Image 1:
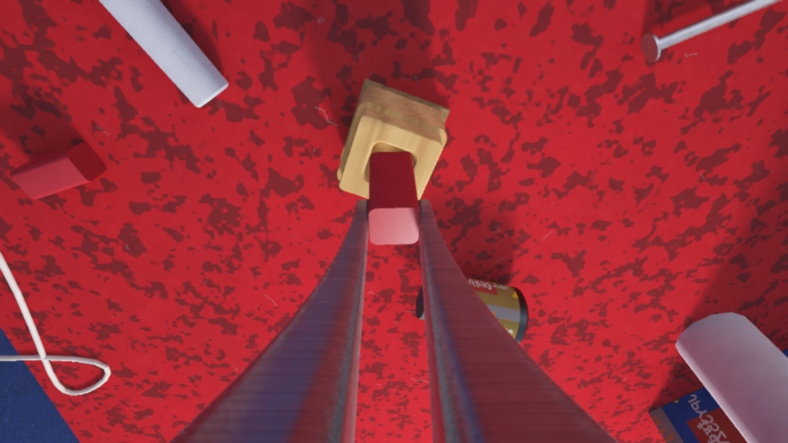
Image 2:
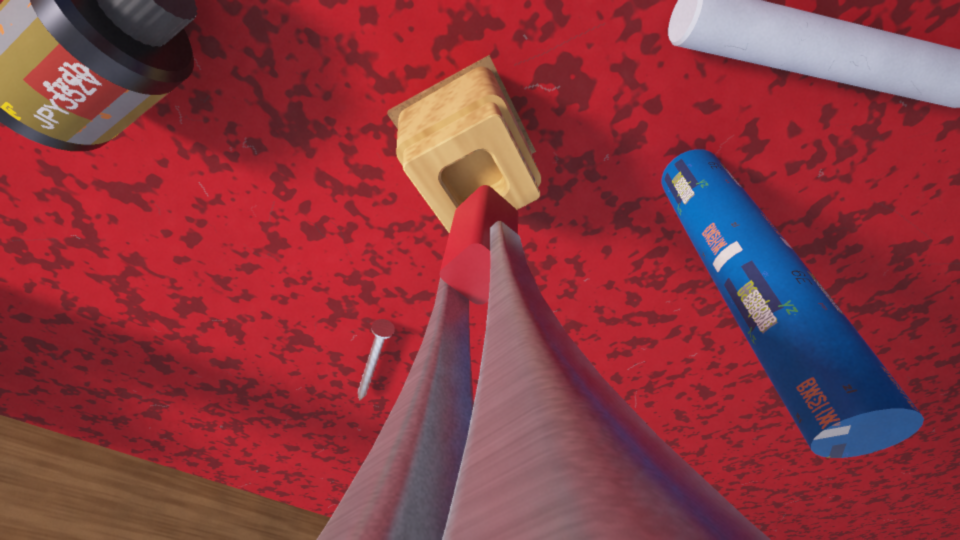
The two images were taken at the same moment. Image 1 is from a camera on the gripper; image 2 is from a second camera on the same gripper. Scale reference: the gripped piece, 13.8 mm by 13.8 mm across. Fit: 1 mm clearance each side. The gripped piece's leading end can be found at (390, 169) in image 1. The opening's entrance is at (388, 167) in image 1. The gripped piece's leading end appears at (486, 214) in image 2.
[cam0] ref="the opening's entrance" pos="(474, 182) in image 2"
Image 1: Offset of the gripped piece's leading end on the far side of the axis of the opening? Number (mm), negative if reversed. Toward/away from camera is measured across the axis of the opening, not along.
-4
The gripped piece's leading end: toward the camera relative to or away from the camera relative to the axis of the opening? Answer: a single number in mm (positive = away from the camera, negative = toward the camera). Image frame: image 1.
-4
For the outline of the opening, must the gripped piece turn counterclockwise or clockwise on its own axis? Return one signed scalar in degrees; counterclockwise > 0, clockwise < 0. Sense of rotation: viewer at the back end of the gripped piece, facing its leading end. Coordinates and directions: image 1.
-20
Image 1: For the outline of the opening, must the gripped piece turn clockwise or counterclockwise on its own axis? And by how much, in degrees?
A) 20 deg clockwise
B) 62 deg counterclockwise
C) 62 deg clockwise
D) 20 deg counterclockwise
A
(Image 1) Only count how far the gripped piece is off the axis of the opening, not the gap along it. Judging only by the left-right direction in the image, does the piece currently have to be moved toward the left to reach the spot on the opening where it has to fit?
Yes
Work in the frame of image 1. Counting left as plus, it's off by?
-1 mm
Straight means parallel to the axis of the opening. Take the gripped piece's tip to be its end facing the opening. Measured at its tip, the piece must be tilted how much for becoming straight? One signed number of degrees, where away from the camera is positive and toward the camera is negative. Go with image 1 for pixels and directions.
+10°
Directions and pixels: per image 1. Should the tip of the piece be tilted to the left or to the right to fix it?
The tip should be tilted to the right.
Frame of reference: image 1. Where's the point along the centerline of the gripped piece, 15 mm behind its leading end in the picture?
(392, 198)
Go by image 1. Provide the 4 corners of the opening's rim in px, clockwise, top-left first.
(375, 140), (417, 155), (401, 192), (361, 178)
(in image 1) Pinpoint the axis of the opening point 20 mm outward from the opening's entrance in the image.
(385, 193)
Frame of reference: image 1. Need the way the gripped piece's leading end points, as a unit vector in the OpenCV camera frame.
[-0.04, -0.68, 0.73]
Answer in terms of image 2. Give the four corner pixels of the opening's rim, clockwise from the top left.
(436, 173), (486, 147), (510, 190), (463, 214)
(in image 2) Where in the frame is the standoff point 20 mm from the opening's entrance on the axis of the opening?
(482, 222)
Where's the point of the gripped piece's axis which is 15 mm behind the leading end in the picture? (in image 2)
(482, 244)
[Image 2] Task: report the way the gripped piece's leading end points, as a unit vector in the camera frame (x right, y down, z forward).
[0.08, -0.60, 0.79]
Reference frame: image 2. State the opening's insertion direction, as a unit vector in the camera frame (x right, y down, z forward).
[-0.11, -0.65, 0.75]
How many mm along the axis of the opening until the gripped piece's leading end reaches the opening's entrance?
11 mm
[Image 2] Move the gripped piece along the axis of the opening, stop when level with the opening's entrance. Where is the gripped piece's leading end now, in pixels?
(482, 193)
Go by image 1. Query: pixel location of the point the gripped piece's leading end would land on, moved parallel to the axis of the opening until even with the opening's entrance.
(392, 156)
